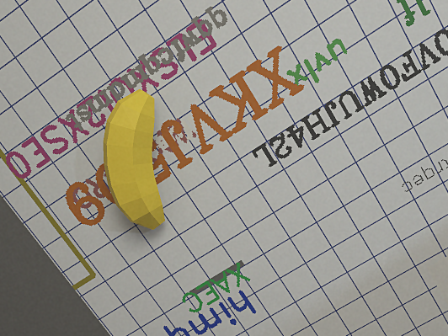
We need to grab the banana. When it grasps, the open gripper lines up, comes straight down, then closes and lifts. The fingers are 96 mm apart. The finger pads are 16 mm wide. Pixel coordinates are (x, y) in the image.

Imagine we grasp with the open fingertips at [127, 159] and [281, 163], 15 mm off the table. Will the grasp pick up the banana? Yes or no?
No
